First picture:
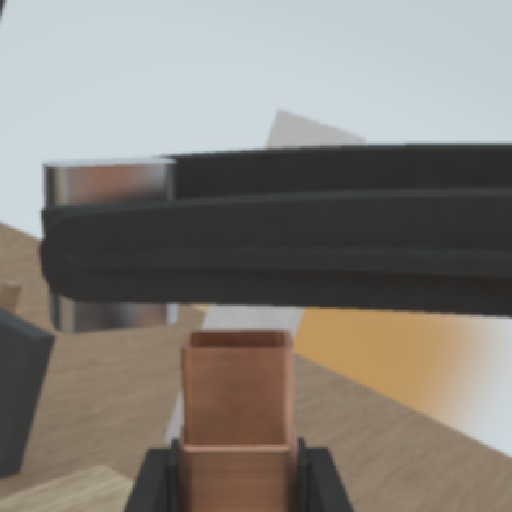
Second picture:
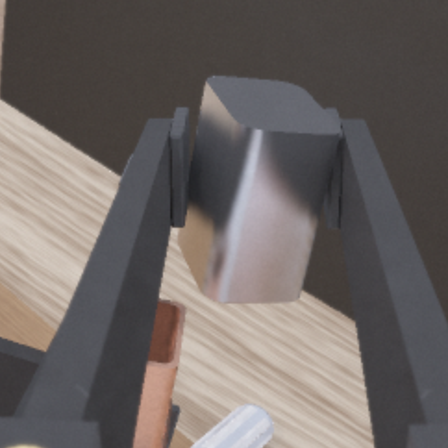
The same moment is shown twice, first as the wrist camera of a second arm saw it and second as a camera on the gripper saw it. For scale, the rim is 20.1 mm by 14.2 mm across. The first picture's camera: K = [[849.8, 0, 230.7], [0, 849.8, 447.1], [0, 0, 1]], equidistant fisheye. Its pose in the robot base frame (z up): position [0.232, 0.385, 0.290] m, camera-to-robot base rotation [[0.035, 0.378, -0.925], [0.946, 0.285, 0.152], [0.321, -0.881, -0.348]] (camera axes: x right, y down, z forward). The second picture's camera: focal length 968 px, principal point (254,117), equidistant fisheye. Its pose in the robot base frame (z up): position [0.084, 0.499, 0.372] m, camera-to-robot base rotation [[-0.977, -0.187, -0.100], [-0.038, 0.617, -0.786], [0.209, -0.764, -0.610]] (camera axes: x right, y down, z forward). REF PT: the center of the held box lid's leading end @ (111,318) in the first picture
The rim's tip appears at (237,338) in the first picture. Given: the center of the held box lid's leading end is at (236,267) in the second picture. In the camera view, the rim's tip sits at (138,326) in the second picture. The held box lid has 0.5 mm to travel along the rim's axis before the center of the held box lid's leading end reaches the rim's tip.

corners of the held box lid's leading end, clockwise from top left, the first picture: (46,313), (159,304), (181,325), (57,336)
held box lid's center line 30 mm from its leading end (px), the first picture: (108,170)
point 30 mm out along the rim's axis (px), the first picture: (236,174)
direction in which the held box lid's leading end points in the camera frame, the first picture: [-0.01, 0.92, 0.40]
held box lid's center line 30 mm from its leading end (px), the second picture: (269,113)
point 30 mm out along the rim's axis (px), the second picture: (172,151)
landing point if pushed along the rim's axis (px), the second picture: (236,270)
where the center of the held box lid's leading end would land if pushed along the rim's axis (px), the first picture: (111,321)
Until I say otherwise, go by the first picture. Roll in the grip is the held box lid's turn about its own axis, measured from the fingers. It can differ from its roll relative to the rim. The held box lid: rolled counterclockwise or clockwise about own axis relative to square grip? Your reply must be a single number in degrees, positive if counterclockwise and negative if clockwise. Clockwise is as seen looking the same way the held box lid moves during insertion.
18
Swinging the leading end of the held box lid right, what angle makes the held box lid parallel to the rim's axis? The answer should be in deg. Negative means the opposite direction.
1
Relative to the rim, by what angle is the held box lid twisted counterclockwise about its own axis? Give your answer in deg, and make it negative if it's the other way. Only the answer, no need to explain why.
18
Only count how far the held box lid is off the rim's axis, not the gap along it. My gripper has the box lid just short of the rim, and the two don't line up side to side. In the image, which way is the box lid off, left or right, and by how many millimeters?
Left, 24.0 mm
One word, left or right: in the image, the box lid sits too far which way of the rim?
left
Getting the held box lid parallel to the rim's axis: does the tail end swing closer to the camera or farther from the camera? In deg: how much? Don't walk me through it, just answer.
farther, 1°
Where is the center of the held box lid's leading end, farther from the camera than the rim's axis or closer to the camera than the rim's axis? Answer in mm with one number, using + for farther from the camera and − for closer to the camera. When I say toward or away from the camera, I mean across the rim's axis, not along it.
17.0
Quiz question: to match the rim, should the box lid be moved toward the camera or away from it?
Toward it
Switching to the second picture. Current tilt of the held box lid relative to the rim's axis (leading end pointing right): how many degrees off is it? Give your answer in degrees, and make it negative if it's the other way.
1
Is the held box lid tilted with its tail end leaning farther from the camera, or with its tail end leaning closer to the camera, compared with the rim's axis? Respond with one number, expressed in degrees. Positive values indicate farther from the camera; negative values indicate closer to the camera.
-1
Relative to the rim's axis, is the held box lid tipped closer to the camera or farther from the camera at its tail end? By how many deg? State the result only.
closer, 1°
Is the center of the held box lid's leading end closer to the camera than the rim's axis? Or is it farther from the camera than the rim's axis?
farther
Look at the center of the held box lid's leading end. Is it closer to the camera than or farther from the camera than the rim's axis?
farther
